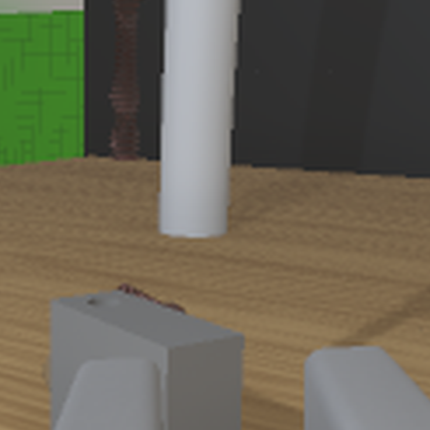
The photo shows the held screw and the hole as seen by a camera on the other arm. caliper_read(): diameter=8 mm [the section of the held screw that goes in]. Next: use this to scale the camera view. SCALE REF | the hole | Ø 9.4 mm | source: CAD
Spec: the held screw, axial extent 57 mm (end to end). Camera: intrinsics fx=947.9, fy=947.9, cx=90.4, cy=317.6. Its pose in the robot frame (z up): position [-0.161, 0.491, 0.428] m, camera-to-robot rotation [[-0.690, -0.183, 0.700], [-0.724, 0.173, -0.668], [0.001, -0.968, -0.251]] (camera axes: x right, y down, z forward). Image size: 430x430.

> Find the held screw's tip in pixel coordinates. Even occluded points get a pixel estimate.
(124, 159)

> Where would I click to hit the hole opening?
(104, 302)

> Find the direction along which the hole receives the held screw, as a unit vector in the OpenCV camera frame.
[0.00, 0.97, 0.25]

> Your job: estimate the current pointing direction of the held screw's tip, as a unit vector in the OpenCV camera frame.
[0.00, 0.97, 0.25]

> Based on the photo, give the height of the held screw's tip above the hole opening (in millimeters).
39.9 mm

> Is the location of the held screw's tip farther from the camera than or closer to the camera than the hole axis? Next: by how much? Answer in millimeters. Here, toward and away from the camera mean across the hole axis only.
Hard to tell from this view: probably between 25.0 mm closer and 8.0 mm closer. I'd look again from closer, or from another side.

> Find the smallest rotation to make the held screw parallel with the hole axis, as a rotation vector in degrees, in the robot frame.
[0, 0, 0]

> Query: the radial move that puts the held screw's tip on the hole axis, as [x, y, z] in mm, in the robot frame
[10.8, -3.7, 0.0]

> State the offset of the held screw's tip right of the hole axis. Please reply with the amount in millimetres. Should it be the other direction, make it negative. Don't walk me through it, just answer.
5.0

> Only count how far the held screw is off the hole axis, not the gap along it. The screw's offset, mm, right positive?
5.0 mm

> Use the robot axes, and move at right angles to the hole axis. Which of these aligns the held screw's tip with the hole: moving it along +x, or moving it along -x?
+x

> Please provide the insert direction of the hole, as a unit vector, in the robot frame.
[0.00, 0.00, -1.00]
